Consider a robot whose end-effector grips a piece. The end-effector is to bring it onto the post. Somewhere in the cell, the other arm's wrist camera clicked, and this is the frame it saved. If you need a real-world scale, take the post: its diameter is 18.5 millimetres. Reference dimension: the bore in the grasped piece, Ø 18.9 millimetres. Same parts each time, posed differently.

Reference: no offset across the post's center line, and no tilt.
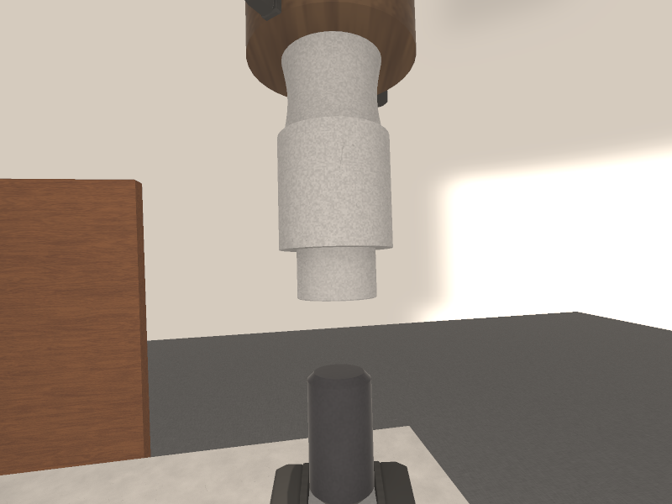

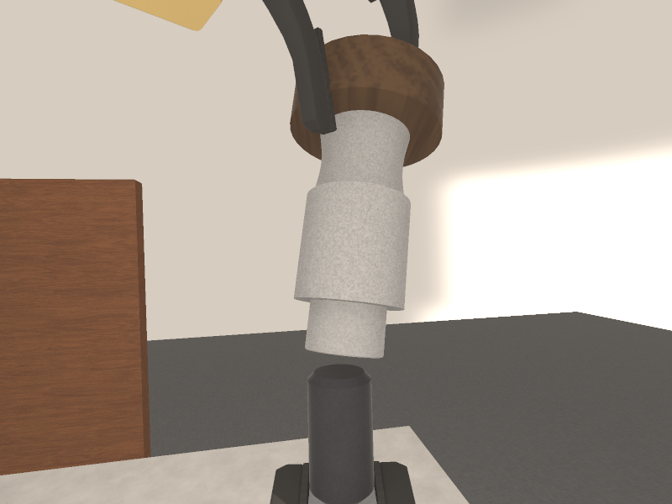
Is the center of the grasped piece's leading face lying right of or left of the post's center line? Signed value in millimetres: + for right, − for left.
1.5
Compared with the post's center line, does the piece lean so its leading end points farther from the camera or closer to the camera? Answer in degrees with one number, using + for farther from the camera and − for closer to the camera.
-10
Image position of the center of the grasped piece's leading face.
(343, 352)
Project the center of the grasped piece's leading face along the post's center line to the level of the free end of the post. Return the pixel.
(344, 369)
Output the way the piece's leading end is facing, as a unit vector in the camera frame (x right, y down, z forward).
[-0.10, 0.97, -0.21]
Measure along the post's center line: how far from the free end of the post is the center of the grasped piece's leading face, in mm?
4.9 mm

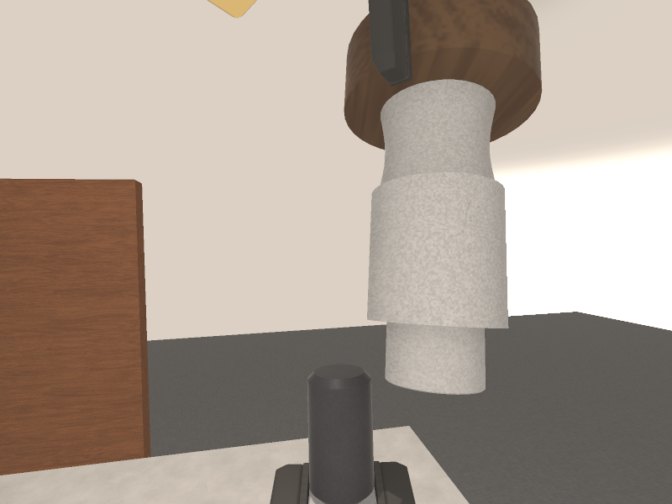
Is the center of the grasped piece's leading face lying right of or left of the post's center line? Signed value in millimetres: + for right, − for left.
24.4
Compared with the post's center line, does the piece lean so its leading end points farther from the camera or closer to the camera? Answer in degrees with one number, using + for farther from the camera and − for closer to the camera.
-7
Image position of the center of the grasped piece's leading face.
(433, 382)
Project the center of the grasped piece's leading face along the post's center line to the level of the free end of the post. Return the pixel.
(433, 389)
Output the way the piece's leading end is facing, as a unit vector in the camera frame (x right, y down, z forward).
[-0.05, 0.99, -0.16]
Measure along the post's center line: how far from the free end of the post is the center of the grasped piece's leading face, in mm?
1.7 mm

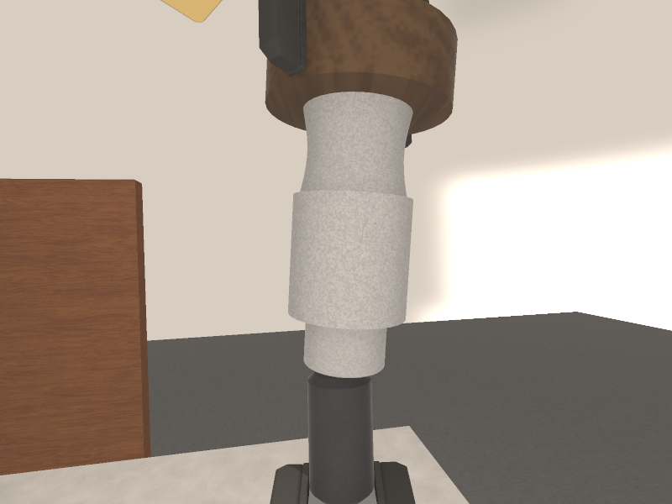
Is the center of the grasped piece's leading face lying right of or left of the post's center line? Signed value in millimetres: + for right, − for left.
1.5
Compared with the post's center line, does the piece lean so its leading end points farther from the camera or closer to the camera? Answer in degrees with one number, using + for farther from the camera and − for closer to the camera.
6
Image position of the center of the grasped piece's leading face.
(343, 361)
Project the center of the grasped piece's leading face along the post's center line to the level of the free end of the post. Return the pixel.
(344, 372)
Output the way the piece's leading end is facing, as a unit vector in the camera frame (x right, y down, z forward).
[-0.05, 1.00, 0.06]
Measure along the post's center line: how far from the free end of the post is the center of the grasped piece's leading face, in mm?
2.9 mm

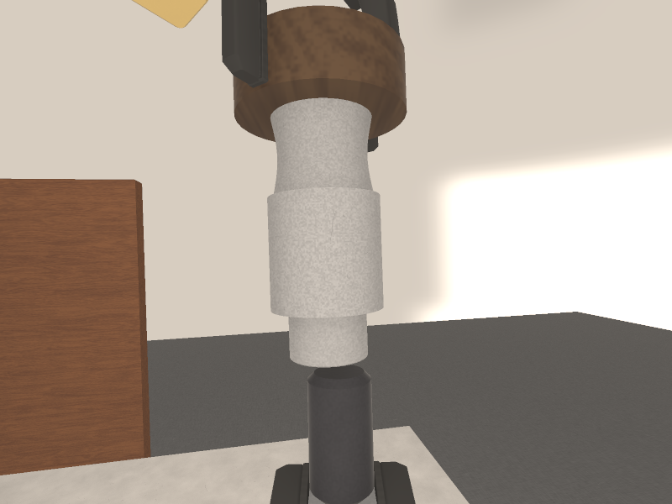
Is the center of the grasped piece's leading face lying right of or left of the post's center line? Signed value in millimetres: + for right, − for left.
-2.8
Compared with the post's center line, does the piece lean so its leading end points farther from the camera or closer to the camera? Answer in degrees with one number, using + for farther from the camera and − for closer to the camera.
2
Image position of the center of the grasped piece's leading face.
(329, 355)
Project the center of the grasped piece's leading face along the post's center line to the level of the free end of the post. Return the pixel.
(329, 369)
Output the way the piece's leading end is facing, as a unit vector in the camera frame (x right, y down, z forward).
[0.03, 1.00, 0.00]
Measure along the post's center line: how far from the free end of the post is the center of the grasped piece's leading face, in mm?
4.1 mm

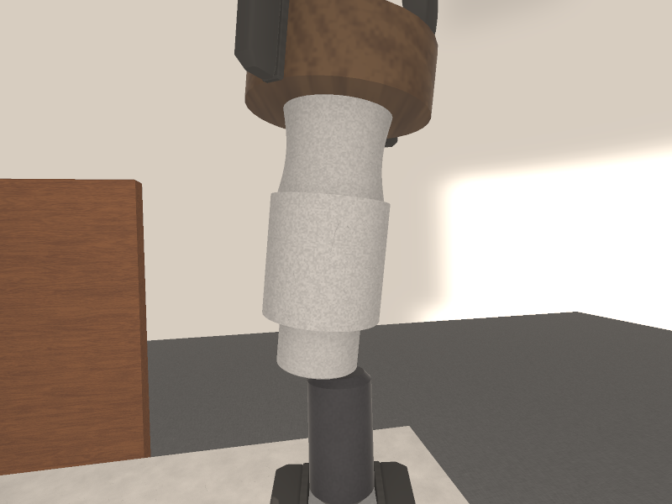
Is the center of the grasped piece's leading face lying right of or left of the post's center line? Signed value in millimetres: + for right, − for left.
-6.3
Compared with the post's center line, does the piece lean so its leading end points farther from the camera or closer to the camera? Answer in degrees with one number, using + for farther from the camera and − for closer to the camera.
6
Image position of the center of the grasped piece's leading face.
(317, 362)
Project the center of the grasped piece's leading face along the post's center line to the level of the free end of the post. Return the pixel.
(317, 372)
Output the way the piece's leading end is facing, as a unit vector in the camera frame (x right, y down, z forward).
[-0.09, 0.99, 0.07]
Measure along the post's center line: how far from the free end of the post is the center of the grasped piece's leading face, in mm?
2.8 mm

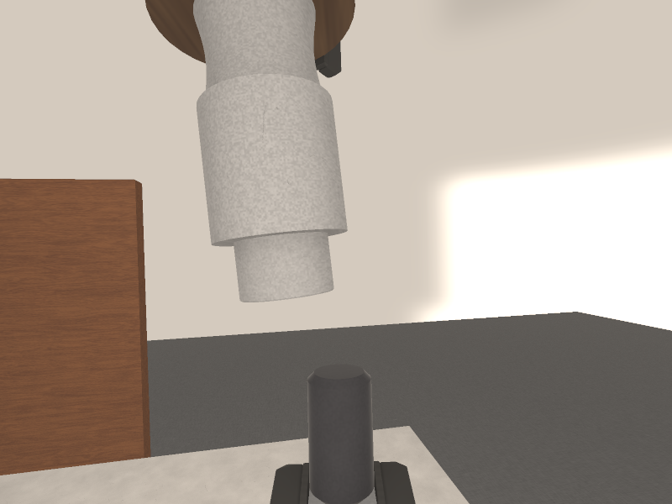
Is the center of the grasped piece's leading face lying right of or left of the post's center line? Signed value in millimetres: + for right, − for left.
-13.1
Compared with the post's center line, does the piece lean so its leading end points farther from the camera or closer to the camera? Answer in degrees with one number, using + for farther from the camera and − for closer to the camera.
1
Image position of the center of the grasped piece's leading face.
(287, 294)
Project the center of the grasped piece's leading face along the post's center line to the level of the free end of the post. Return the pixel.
(289, 391)
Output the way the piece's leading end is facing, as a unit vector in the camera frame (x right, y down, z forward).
[0.12, 0.99, -0.02]
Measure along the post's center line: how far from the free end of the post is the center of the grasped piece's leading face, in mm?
23.4 mm

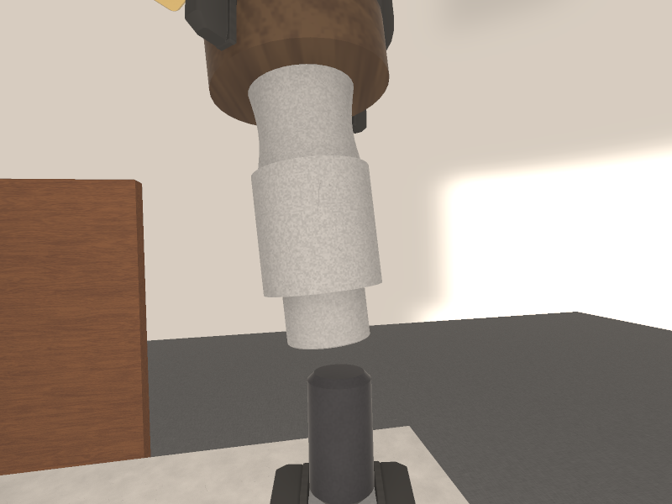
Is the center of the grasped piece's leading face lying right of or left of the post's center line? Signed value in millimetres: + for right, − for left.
-2.6
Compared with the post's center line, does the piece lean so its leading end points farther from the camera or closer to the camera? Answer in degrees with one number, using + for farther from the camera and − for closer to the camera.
1
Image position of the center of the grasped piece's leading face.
(329, 338)
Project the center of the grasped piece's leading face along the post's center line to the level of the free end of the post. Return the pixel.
(329, 375)
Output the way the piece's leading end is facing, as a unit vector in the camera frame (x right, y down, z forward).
[0.11, 0.99, -0.03]
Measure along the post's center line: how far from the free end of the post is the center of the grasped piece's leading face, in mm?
10.2 mm
